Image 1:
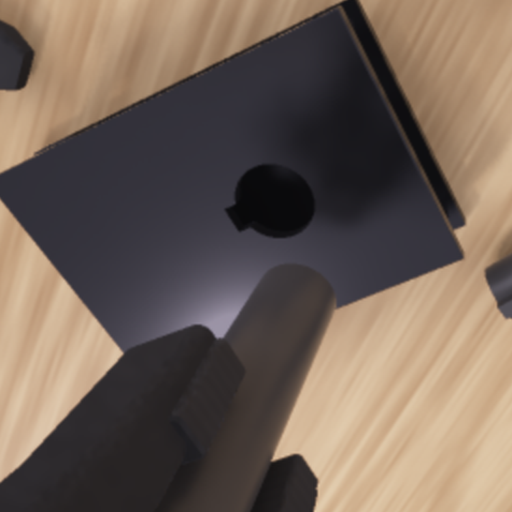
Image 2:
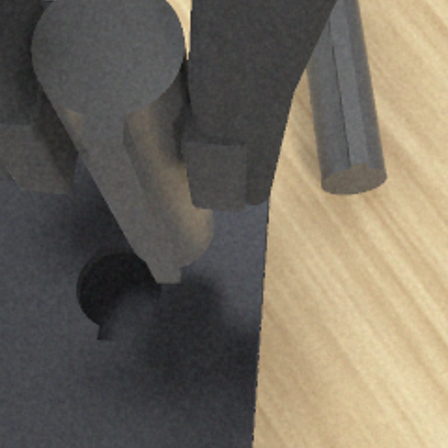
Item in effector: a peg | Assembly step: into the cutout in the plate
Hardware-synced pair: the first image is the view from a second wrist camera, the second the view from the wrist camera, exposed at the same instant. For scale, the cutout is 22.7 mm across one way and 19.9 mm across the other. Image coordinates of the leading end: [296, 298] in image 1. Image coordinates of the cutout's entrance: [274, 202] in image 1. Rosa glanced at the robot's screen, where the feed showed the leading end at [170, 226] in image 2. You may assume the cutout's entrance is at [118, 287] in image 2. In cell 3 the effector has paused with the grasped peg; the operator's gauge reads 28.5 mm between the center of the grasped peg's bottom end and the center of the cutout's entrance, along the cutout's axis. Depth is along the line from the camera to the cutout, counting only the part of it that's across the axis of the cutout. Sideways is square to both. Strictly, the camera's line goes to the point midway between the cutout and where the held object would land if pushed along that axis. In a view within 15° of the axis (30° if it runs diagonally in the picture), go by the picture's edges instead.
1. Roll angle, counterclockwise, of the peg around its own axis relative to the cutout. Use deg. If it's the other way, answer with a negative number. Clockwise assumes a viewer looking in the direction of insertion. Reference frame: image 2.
3
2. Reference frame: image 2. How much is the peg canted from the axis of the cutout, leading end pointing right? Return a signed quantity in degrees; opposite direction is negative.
1
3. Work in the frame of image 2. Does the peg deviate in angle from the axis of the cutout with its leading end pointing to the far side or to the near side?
Far side
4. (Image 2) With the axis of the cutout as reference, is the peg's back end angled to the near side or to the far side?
Near side
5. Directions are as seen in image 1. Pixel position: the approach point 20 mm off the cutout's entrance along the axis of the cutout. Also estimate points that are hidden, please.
[251, 236]
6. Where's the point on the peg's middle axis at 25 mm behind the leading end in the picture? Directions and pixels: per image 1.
[260, 368]
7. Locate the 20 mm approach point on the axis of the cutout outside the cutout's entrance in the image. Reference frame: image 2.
[103, 260]
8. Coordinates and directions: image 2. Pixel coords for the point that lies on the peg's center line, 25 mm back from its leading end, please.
[154, 181]
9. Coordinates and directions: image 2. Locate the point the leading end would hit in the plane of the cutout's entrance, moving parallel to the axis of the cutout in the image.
[182, 269]
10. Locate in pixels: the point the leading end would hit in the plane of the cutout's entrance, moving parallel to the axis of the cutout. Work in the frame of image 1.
[322, 242]
